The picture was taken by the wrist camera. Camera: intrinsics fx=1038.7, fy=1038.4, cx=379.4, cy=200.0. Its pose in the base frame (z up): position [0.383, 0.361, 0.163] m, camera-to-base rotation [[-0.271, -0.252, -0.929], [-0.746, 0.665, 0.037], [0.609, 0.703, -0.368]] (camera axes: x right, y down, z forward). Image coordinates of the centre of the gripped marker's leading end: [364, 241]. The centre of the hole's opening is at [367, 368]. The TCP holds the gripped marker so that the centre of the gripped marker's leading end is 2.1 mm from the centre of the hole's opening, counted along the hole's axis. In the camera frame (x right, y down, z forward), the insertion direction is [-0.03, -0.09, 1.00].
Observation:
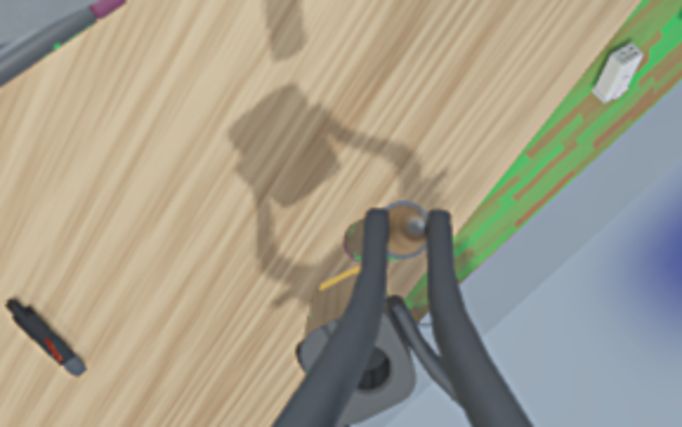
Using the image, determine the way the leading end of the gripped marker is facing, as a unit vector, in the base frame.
[-0.90, 0.18, -0.39]

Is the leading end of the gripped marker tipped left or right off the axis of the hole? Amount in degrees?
6° left

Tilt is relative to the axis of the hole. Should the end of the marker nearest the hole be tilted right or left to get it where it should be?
right

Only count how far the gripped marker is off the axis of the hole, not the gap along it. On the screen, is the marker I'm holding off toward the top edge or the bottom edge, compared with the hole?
top

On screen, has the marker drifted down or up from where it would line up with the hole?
Up

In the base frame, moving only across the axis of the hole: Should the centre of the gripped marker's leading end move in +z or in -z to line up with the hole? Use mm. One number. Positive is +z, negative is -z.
23

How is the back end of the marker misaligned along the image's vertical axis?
Tilted up

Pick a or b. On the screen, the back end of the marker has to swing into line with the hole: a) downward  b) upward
a

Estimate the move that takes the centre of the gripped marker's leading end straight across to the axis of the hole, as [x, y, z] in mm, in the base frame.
[-11.4, 21.9, 23.0]
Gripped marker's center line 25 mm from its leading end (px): [376, 238]
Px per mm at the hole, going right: 3.8
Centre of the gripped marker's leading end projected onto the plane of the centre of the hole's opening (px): [364, 240]
